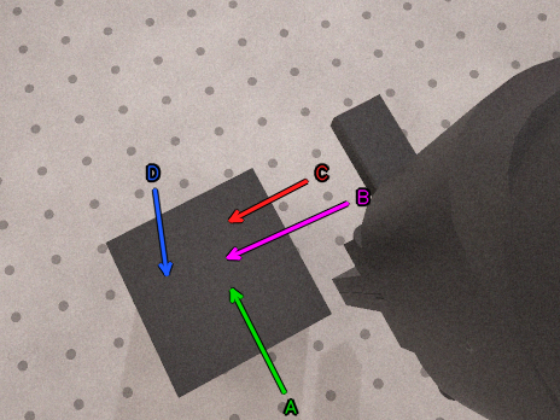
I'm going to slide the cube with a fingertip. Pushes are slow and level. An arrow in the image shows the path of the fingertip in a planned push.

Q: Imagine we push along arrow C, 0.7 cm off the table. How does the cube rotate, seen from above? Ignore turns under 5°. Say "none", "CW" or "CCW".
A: CCW
